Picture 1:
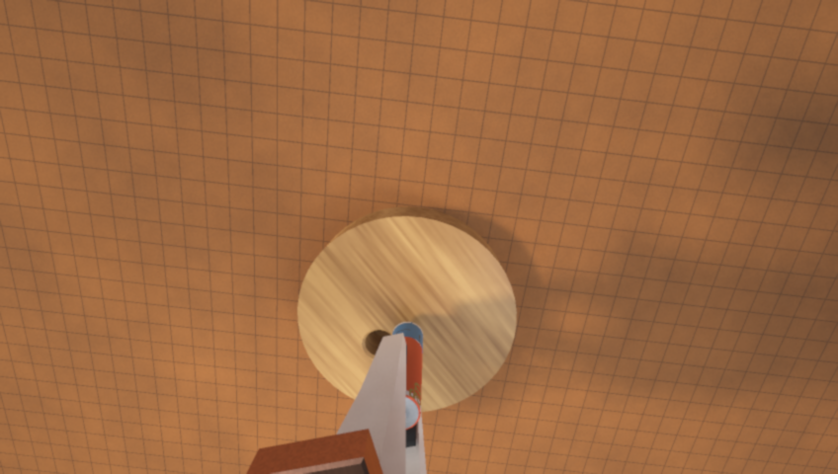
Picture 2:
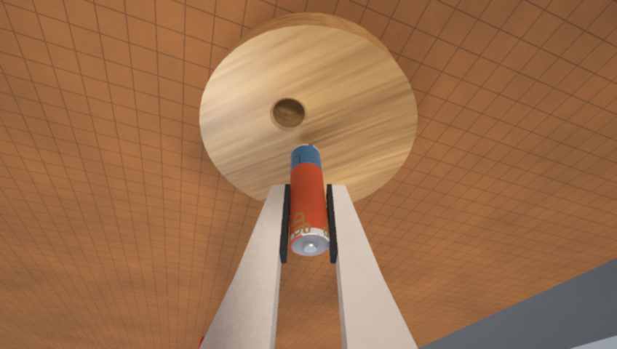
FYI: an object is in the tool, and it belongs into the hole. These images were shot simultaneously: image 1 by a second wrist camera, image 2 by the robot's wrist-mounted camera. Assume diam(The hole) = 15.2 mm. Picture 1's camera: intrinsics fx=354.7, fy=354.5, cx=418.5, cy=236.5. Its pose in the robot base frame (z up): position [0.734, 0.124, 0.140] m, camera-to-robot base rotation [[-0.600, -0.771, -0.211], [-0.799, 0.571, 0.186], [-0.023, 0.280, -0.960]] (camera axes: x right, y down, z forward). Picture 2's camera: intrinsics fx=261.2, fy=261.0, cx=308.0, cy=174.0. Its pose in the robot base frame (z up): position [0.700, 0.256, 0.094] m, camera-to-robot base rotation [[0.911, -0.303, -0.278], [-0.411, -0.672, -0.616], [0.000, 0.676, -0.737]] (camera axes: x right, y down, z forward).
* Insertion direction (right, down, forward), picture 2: [0.00, -0.68, 0.74]
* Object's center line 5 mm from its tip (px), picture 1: (407, 340)
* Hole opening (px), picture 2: (288, 115)
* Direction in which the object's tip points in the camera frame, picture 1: [0.03, -0.24, 0.97]

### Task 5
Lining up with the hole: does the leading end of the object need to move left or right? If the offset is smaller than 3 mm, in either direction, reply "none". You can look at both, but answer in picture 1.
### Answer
Left

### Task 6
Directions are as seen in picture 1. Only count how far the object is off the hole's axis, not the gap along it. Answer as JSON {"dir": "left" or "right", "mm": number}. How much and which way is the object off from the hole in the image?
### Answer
{"dir": "right", "mm": 12.6}
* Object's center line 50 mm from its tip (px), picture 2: (310, 246)
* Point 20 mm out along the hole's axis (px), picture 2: (286, 140)
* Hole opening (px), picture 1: (379, 344)
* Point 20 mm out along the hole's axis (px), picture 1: (373, 370)
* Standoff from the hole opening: 9.0 mm
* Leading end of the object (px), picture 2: (305, 155)
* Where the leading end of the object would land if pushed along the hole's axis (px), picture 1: (408, 325)
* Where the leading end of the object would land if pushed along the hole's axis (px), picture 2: (305, 144)

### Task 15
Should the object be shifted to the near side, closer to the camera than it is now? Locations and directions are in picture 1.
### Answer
No
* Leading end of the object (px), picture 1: (407, 335)

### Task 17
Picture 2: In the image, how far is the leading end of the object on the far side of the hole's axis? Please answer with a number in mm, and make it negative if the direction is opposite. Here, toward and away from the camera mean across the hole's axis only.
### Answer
16.1

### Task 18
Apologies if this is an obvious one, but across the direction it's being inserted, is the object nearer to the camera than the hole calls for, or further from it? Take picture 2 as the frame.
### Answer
further
